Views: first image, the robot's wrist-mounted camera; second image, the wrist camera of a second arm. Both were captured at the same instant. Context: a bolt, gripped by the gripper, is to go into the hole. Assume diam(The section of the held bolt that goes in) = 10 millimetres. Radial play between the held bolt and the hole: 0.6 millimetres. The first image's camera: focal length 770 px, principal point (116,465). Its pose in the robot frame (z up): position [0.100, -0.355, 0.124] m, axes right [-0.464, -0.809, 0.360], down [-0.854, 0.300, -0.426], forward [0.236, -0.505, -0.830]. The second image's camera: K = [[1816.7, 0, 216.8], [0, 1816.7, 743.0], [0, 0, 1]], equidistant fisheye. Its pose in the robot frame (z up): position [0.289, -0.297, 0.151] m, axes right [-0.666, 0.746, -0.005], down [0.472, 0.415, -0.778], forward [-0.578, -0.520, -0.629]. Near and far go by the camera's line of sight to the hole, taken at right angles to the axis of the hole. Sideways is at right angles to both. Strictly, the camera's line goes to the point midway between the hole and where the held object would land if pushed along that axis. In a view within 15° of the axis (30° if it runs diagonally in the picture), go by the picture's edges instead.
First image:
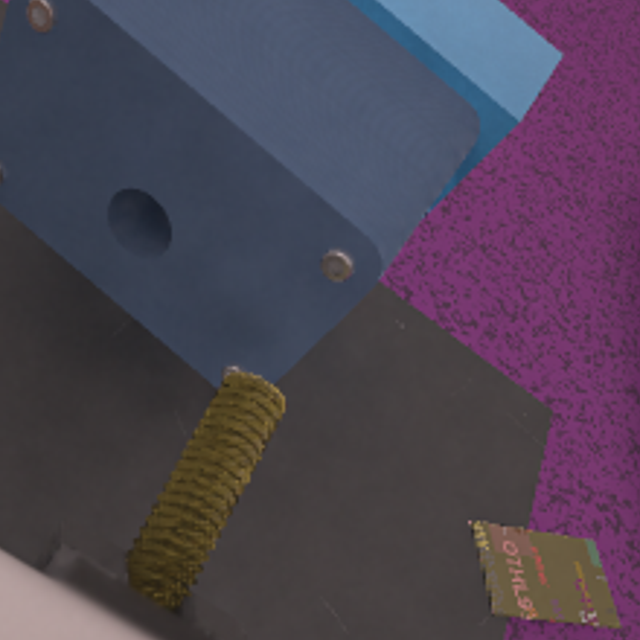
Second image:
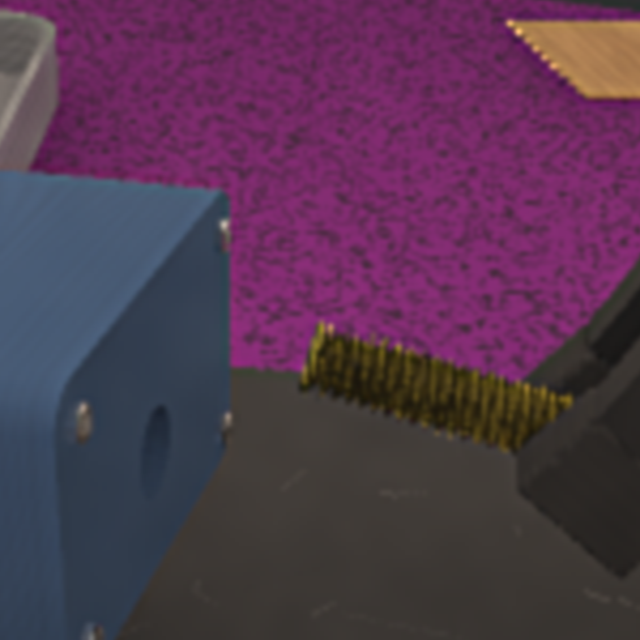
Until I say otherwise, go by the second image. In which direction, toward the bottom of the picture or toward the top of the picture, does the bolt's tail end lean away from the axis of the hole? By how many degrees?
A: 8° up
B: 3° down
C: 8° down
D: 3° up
C
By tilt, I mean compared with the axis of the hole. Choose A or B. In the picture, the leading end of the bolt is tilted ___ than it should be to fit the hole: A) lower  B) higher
B
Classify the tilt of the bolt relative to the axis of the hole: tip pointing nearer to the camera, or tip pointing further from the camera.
Nearer
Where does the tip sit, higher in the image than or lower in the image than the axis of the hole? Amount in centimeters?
1.43 cm higher
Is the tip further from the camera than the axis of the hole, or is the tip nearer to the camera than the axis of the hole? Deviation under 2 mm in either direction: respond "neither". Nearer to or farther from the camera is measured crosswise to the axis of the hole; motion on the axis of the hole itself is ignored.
Further
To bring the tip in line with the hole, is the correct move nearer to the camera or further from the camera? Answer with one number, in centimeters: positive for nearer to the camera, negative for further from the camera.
2.52
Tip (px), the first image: (255,392)
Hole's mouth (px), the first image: (139,224)
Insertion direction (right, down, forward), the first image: [0.54, -0.63, 0.56]
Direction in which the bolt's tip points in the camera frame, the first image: [0.48, -0.81, 0.33]
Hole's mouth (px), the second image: (155,451)
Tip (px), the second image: (308,355)
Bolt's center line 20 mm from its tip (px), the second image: (456,399)
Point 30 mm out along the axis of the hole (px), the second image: (406,489)
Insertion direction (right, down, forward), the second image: [-0.96, -0.18, 0.23]
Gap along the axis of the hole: 1.10 cm
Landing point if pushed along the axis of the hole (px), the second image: (226,345)
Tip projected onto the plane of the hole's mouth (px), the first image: (287,349)
